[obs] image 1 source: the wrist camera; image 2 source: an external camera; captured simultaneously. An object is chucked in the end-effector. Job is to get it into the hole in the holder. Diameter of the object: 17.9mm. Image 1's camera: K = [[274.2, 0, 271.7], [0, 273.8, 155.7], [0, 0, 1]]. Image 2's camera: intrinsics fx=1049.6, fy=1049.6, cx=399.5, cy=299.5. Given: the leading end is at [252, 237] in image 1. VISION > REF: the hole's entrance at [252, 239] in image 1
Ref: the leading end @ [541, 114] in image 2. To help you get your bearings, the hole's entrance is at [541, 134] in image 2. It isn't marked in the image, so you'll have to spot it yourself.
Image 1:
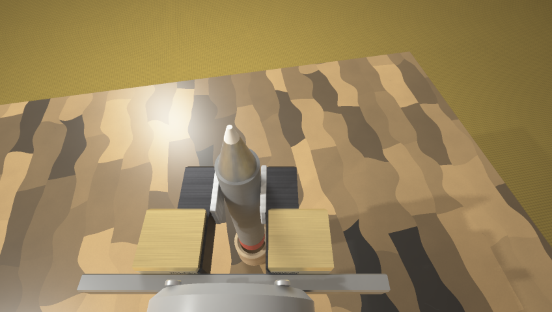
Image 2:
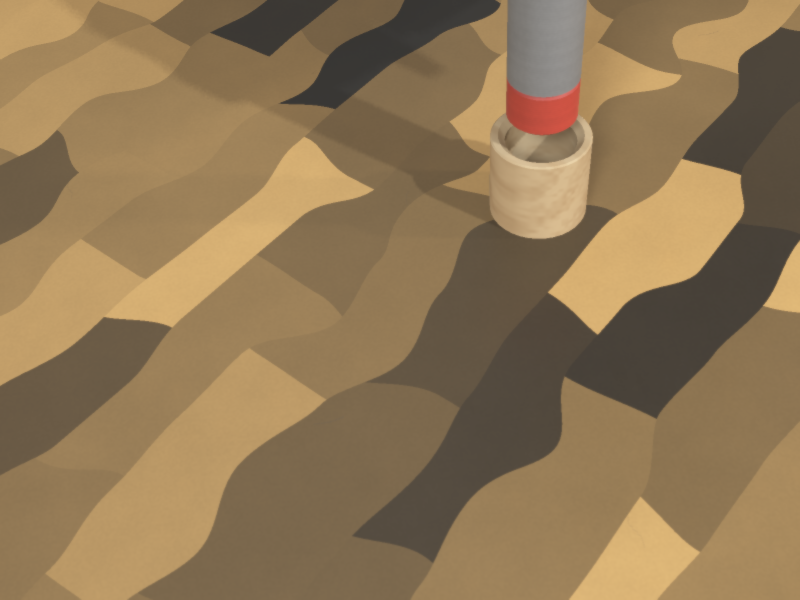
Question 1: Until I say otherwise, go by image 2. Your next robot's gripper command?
It's lined up and straight, so push it straight in.
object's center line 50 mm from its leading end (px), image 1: [246, 211]
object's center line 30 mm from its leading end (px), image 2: [546, 10]
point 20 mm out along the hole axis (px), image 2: [544, 69]
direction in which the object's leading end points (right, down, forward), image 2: [0.06, 0.66, 0.75]
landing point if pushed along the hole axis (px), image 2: [540, 134]
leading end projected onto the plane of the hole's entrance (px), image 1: [252, 239]
